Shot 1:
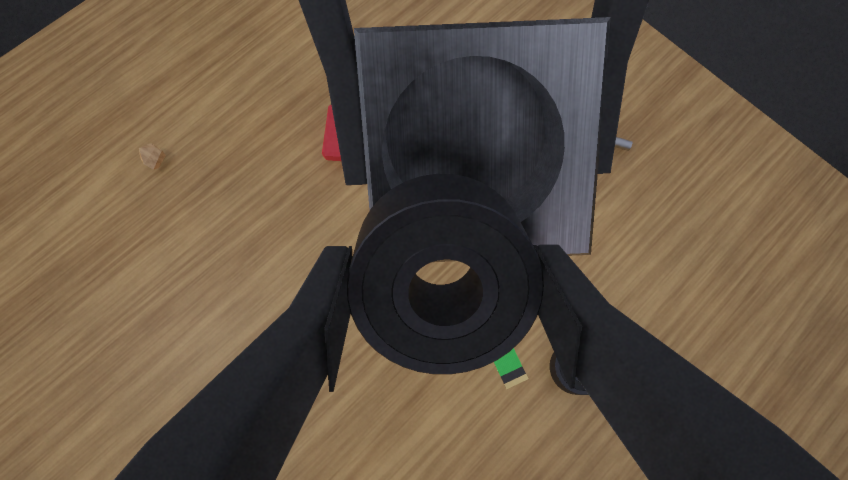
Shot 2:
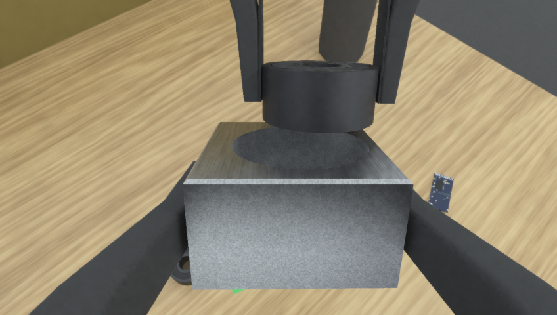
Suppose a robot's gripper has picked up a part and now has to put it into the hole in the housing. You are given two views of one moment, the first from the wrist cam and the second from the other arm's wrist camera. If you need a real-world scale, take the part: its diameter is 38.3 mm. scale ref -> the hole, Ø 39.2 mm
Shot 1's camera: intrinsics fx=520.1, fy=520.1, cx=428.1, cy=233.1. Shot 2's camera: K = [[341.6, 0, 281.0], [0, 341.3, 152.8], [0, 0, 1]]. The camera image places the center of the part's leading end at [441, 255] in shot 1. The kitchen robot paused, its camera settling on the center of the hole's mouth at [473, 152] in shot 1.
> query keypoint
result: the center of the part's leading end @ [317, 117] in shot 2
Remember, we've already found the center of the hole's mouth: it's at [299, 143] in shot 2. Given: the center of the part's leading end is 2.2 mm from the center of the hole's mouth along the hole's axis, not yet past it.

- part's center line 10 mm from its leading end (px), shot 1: [443, 275]
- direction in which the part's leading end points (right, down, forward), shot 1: [-0.03, -0.37, 0.93]
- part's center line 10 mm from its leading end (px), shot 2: [318, 89]
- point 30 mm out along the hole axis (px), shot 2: [303, 34]
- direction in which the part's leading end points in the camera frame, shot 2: [-0.01, 0.94, 0.34]
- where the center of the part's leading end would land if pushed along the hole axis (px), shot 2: [316, 123]
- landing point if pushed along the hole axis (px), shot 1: [440, 252]
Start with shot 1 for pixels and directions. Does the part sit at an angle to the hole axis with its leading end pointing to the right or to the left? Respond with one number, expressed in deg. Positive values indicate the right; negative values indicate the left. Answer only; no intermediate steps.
0
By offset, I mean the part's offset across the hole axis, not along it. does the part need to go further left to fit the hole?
no
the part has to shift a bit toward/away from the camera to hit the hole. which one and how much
toward, 20.8 mm
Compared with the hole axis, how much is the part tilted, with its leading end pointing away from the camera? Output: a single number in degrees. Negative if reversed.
0
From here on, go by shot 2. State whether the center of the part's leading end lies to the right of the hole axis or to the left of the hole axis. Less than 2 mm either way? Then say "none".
right
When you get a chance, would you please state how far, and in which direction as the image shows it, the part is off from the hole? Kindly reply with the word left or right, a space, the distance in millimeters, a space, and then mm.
right 5.1 mm
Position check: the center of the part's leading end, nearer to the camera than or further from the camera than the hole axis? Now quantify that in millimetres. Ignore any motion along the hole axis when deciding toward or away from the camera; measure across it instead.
23.6 mm further
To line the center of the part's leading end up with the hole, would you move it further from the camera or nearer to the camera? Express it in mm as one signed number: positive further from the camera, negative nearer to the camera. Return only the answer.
-23.6
